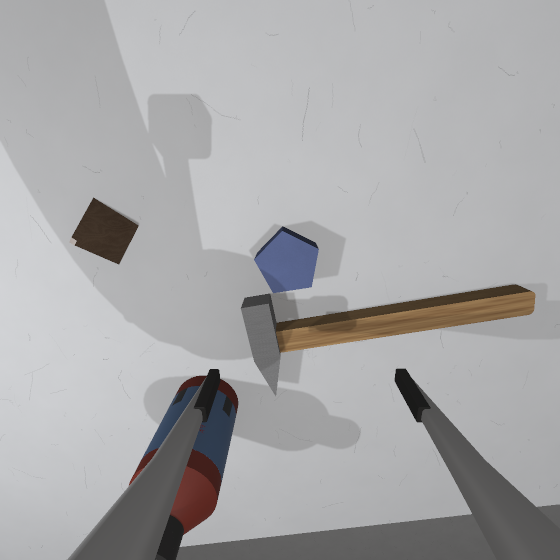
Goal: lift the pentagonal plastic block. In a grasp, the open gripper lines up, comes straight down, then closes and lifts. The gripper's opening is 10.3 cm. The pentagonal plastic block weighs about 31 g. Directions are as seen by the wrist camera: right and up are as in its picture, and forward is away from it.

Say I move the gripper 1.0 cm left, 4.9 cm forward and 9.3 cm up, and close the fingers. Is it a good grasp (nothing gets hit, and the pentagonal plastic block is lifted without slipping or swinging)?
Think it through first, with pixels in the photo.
Open fingertips: [220, 232] and [356, 230]
Their height above the table: 0.6 cm
Way in: clear.
The fingers overlap it by 1.8 cm from their tips.
They meet a corner or a slope.
That's too steep for friction to hold.
Answer: No.

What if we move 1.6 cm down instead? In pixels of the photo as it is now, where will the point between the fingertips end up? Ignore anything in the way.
[306, 402]

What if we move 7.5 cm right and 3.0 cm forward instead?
[411, 361]

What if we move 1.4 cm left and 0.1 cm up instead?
[282, 373]

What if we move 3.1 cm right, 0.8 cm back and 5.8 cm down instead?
[363, 482]

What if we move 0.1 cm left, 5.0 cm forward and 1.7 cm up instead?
[299, 330]

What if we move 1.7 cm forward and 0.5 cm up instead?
[304, 359]

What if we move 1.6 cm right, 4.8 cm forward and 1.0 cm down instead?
[322, 367]

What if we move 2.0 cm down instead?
[306, 408]
